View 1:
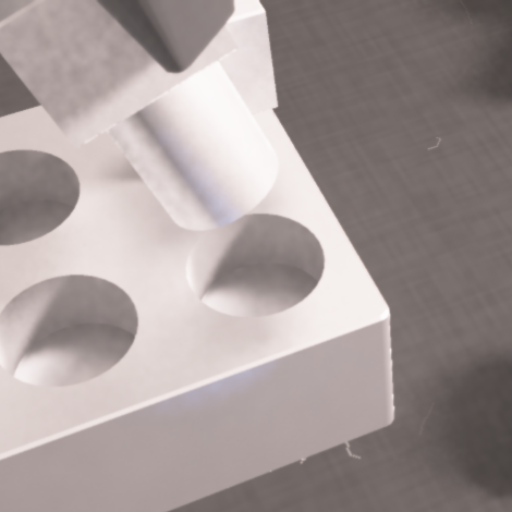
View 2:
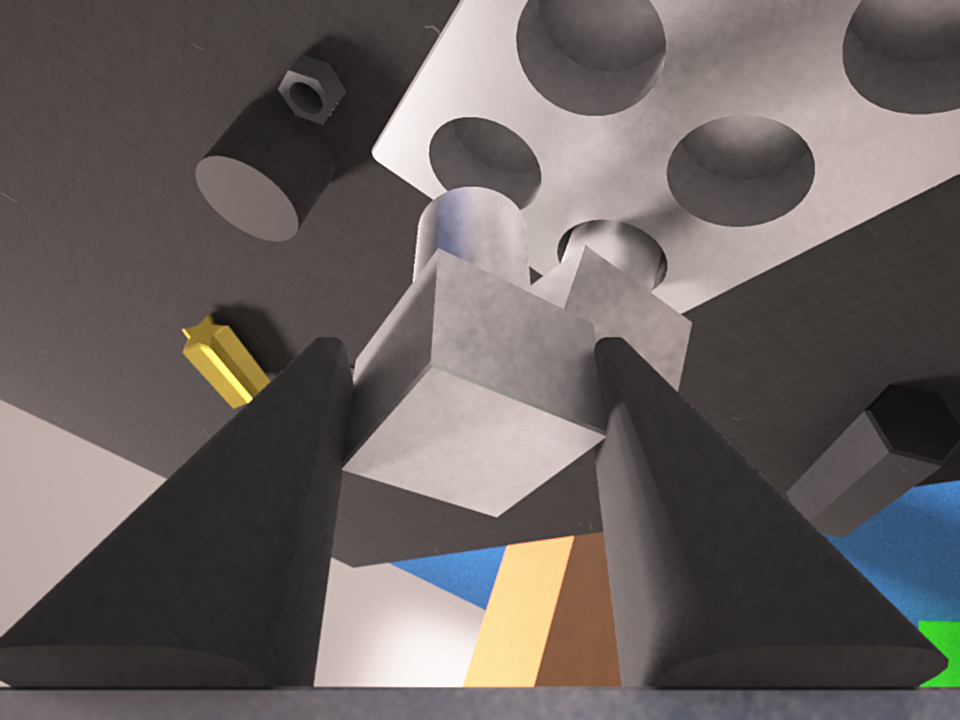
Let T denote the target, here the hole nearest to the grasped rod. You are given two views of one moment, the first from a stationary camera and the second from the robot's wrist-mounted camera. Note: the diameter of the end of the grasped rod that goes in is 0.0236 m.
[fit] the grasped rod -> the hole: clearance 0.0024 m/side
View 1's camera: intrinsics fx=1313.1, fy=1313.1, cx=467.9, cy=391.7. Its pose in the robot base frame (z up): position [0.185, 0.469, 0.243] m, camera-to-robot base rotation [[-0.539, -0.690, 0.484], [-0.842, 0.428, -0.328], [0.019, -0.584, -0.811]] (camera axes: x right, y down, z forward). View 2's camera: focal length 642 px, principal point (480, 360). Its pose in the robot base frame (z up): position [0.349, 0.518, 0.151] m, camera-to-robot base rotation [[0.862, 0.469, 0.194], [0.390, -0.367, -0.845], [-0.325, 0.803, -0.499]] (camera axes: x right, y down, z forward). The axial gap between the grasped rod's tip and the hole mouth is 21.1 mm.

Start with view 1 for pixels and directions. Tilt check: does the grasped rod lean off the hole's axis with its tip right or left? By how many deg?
Right, 20.0°
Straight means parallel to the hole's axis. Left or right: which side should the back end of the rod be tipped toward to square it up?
Right
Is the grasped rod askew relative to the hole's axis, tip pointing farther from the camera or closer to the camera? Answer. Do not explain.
Closer
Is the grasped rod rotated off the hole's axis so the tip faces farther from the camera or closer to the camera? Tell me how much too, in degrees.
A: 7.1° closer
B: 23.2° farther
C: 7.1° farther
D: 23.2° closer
A
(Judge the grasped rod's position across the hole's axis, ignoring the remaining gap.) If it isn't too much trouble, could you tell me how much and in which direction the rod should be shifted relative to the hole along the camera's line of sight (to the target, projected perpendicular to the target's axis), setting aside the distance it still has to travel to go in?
2.6 mm toward the camera
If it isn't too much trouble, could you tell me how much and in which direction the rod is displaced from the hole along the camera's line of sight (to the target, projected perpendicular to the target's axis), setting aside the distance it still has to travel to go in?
2.6 mm away from the camera
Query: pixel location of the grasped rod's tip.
(223, 184)
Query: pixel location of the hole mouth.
(255, 263)
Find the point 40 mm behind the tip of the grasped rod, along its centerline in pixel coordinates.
(111, 22)
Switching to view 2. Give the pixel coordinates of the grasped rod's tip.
(472, 233)
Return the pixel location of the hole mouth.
(484, 168)
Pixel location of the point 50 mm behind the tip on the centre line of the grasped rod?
(469, 417)
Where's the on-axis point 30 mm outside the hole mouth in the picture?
(439, 260)
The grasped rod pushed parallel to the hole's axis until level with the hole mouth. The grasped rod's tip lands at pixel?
(501, 170)
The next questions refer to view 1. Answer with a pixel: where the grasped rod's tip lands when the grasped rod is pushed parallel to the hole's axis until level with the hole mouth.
(236, 257)
